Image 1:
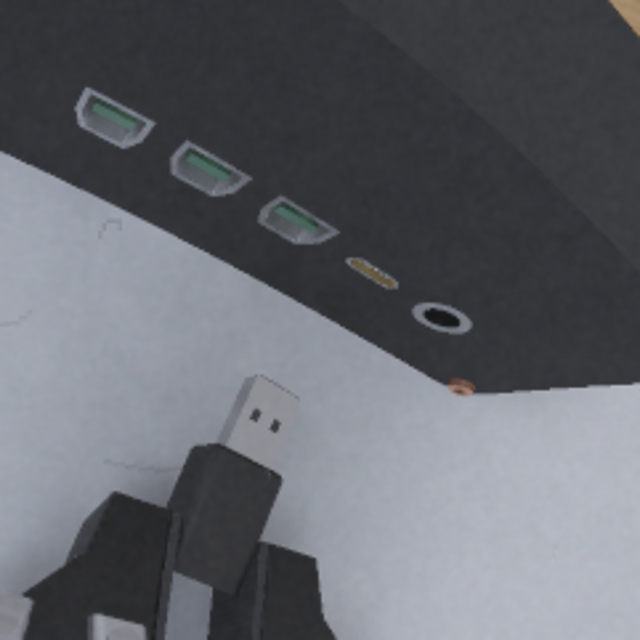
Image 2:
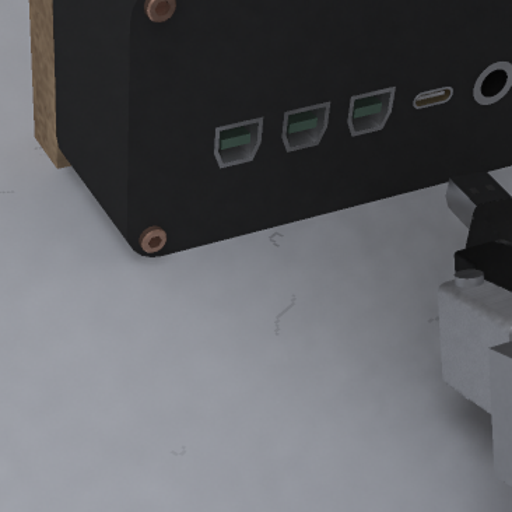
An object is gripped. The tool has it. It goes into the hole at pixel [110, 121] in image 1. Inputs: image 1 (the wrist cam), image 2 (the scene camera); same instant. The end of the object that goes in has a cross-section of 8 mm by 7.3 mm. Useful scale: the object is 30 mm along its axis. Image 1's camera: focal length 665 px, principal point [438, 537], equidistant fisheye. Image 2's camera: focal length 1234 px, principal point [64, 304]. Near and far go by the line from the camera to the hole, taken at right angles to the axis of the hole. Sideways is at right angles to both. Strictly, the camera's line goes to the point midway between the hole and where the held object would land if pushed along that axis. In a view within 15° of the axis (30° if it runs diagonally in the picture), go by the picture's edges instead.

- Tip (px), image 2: [463, 189]
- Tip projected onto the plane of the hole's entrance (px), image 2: [402, 136]
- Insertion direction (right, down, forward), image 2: [-0.36, -0.58, 0.72]
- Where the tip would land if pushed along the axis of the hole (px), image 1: [315, 266]
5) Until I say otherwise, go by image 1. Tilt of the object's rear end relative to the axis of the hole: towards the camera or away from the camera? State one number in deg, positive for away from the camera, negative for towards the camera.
-1.4
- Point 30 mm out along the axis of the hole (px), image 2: [315, 225]
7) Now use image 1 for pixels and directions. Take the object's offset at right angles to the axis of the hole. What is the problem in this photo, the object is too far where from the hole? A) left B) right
B
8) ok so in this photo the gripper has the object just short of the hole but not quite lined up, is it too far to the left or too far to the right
too far to the right
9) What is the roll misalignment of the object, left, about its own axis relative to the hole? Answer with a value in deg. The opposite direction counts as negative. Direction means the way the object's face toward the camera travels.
0.0
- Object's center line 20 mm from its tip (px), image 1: [216, 511]
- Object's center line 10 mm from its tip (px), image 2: [490, 217]
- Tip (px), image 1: [269, 388]
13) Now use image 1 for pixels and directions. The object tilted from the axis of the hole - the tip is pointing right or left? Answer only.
Right
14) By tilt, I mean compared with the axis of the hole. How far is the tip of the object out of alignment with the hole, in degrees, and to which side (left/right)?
5.4 degrees, right
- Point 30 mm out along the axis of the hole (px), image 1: [5, 325]
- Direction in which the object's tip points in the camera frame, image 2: [-0.27, -0.60, 0.75]
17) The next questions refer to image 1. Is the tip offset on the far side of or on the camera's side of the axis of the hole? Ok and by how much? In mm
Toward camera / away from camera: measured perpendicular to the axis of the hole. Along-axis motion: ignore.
16.5 mm to the far side
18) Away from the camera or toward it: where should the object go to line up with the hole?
Toward it
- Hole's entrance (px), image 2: [237, 143]
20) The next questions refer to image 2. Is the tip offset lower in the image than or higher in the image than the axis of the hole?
Higher
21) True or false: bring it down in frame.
True
